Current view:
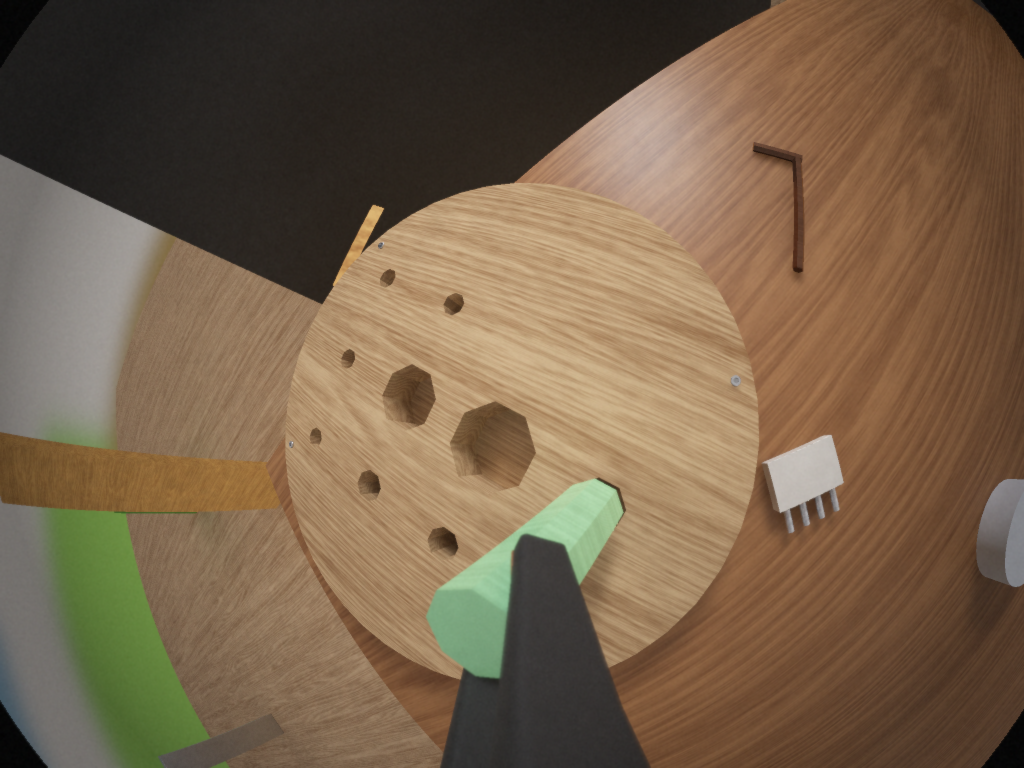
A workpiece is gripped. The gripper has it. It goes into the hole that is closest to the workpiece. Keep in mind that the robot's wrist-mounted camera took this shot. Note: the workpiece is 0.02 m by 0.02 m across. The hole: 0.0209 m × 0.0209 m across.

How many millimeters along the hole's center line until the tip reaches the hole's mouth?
Hard to tell from nearly end-on: probably 7 to 22 mm. A side view would help.
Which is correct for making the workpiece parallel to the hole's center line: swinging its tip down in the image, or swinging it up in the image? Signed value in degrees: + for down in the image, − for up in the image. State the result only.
10.9
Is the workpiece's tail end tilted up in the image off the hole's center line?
No
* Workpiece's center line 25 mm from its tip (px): (568, 536)
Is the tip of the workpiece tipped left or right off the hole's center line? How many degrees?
7.2° right
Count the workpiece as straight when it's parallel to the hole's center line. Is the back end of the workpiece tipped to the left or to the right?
left
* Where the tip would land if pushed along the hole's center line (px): (596, 504)
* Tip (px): (592, 508)
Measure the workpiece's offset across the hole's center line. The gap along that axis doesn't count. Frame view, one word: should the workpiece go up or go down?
down
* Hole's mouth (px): (595, 507)
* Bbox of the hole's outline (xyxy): [567, 478, 625, 535]
